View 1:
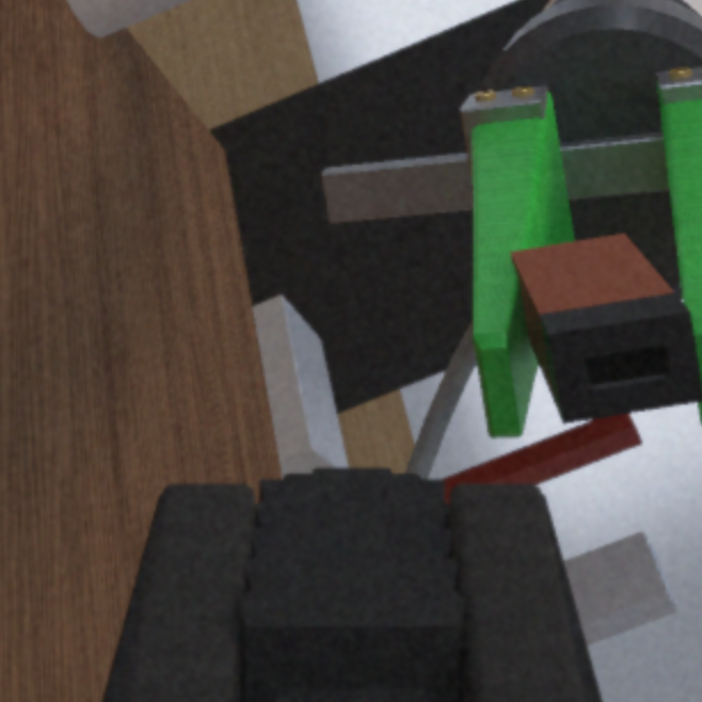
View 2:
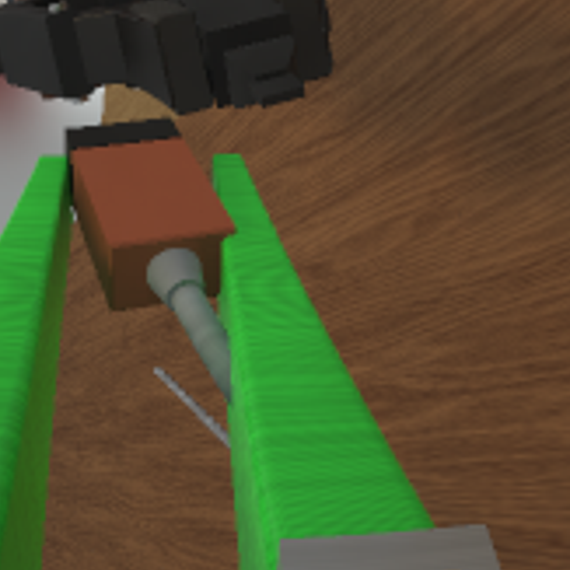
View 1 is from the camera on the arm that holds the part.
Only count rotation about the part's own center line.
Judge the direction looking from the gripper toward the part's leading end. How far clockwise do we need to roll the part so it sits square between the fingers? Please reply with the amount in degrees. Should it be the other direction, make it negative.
0

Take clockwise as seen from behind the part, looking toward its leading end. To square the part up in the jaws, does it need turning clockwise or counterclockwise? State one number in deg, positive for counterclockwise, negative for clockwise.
0
